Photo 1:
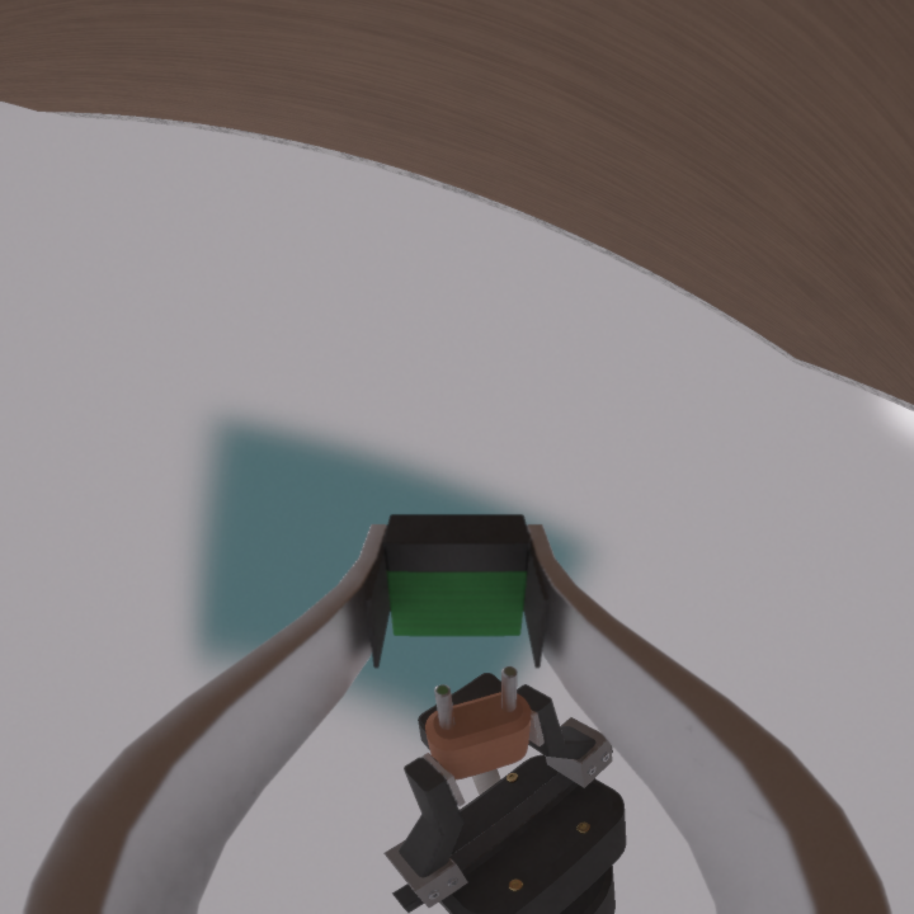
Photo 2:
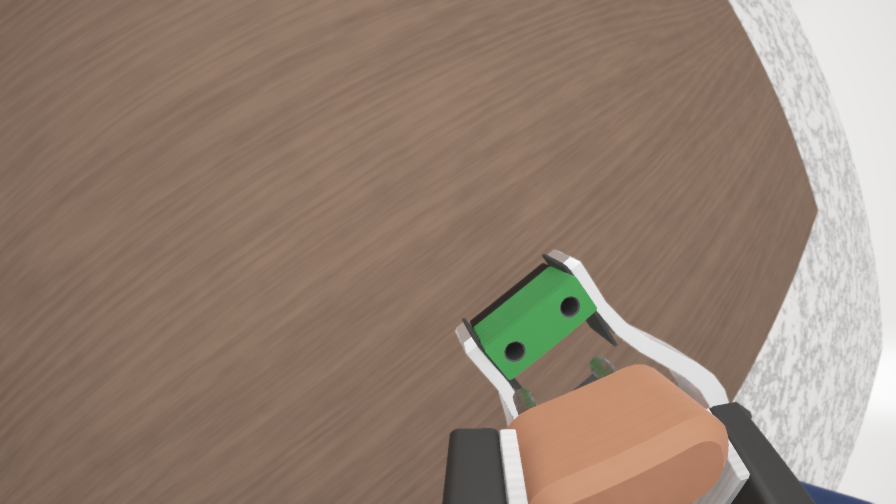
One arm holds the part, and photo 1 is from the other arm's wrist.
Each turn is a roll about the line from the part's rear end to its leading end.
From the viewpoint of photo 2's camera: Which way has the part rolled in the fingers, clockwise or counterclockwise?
Counterclockwise
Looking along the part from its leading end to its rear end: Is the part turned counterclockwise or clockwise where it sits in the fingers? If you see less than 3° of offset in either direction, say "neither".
Clockwise
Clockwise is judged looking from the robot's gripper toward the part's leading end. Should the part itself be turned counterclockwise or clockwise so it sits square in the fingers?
Clockwise
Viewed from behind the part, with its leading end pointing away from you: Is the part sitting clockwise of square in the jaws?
No
